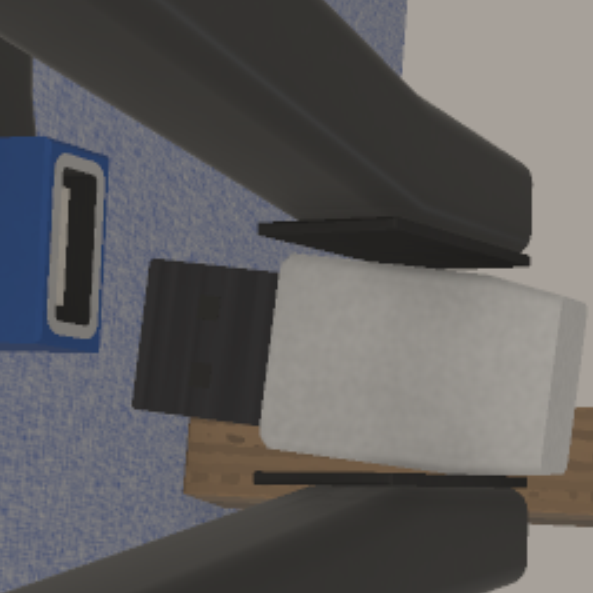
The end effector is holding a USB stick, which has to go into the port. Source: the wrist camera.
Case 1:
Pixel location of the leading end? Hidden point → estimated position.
[152, 335]
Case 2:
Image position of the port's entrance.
[76, 247]
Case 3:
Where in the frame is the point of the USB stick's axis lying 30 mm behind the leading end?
[508, 380]
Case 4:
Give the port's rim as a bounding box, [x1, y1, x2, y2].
[54, 165, 97, 326]
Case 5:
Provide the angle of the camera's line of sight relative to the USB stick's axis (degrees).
63°
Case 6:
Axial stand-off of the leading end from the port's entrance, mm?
8 mm
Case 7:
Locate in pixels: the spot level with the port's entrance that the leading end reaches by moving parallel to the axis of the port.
[66, 333]
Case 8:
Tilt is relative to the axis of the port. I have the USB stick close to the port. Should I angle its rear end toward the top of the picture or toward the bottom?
Top
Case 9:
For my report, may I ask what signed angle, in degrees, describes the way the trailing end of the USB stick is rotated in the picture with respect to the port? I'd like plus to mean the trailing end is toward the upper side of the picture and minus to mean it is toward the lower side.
-6°
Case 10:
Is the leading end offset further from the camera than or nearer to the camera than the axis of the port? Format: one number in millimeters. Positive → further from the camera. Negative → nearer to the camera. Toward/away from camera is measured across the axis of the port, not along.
-2
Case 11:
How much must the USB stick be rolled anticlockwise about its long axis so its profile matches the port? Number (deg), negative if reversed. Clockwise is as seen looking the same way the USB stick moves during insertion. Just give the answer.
-1
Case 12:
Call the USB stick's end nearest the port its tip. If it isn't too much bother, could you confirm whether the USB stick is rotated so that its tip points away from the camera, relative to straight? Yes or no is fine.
No
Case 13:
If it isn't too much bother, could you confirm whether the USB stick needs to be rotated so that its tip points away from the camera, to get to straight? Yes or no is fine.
Yes
